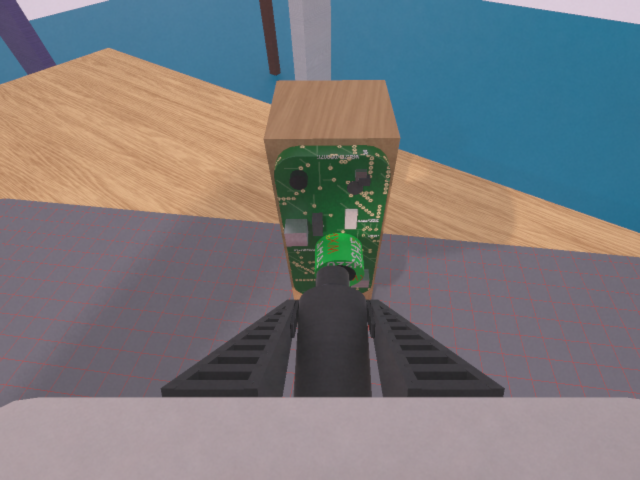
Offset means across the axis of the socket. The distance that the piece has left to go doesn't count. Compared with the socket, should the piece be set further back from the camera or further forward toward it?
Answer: Further back

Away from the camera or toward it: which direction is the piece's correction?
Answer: Away from the camera.

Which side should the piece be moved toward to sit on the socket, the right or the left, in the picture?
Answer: right

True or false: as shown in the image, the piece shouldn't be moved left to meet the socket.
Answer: True

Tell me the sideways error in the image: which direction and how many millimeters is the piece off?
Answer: Left, 3 mm
